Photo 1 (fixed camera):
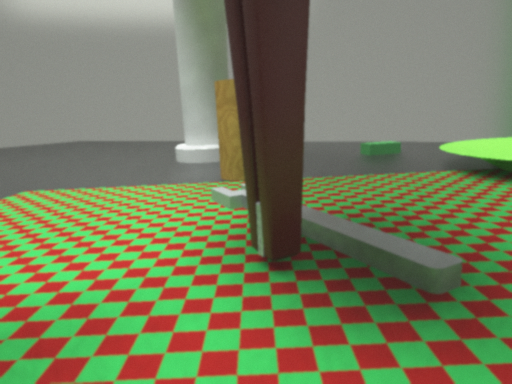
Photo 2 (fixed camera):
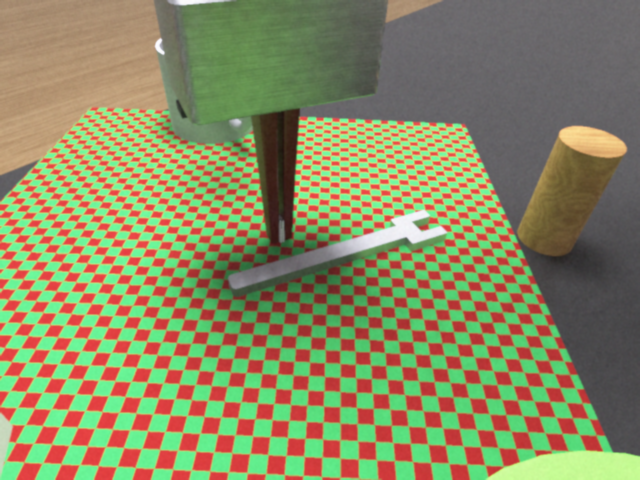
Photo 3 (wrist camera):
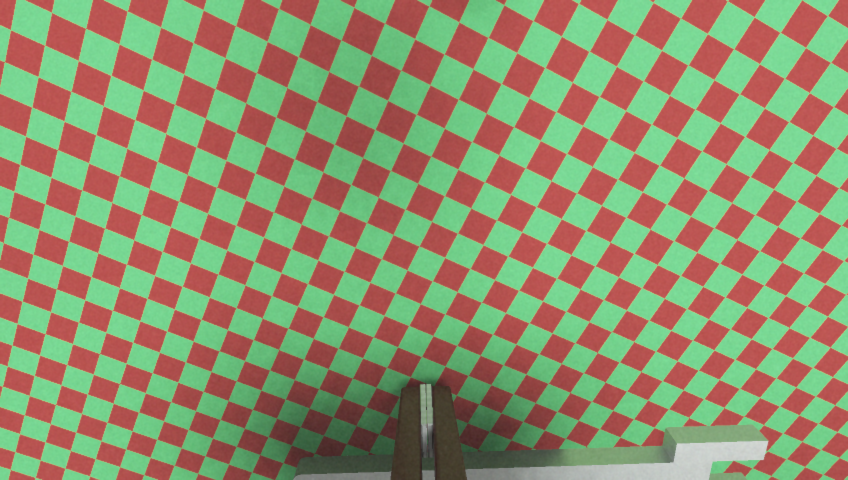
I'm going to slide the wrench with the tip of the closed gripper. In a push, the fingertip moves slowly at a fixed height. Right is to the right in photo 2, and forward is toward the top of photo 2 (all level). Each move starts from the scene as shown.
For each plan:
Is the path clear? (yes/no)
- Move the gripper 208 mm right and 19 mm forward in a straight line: no
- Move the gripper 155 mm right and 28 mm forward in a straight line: no
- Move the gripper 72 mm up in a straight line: yes
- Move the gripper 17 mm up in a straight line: yes
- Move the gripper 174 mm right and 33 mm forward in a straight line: no
